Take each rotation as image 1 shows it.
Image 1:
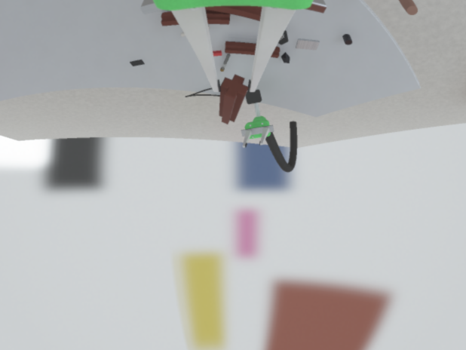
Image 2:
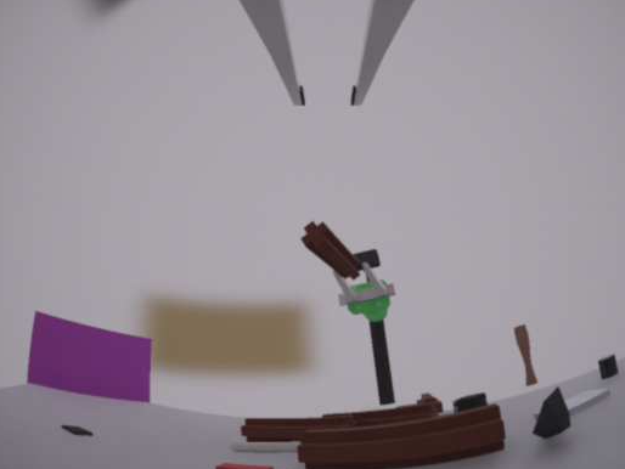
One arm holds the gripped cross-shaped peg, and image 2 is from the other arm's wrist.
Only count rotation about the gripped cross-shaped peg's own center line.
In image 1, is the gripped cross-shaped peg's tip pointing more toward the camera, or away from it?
Away
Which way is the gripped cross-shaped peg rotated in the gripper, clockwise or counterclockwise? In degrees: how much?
Clockwise, 24°
